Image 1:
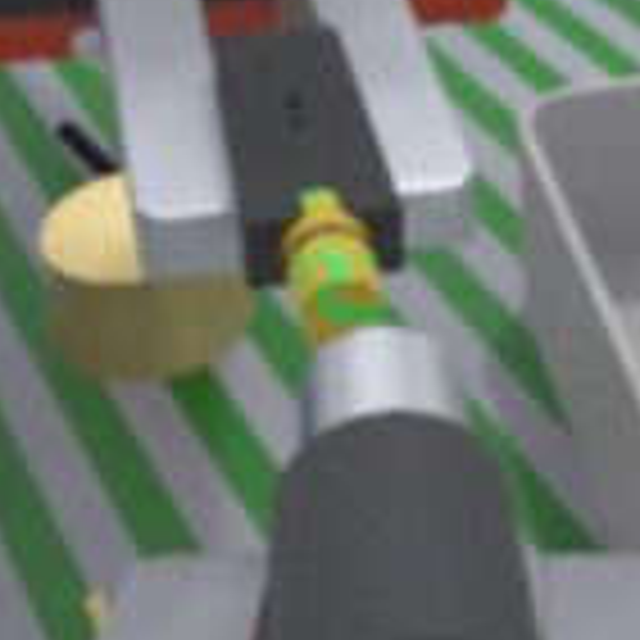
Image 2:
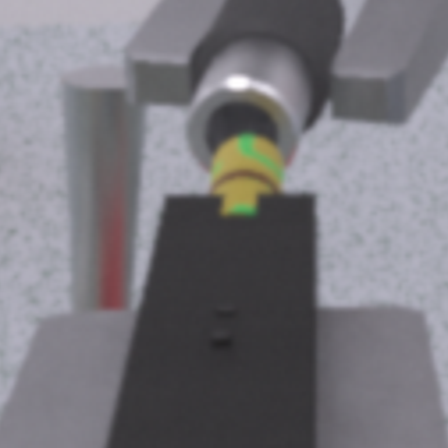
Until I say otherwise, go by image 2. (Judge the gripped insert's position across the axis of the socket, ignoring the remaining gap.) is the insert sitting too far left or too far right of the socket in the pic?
too far right
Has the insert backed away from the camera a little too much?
No
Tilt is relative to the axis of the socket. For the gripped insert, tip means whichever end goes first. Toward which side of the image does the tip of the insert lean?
Left
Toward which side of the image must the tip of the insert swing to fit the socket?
Right
